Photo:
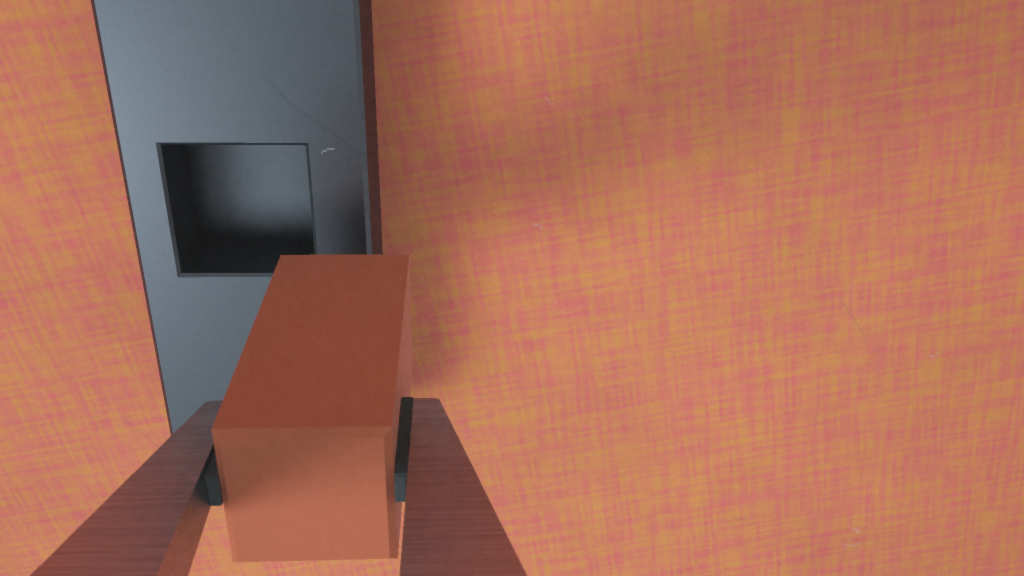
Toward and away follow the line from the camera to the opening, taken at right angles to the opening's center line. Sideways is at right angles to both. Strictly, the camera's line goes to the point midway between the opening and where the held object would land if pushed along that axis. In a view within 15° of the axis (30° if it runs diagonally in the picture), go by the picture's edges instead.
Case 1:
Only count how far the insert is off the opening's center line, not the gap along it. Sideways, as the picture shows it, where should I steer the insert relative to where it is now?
Further left

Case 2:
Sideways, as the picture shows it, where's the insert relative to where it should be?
Too far right

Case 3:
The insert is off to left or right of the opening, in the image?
Right

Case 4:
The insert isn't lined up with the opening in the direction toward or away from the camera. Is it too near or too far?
Too far

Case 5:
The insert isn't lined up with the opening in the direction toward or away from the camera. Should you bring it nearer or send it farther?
Nearer

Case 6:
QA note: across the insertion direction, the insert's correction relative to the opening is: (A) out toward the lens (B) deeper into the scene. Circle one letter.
A
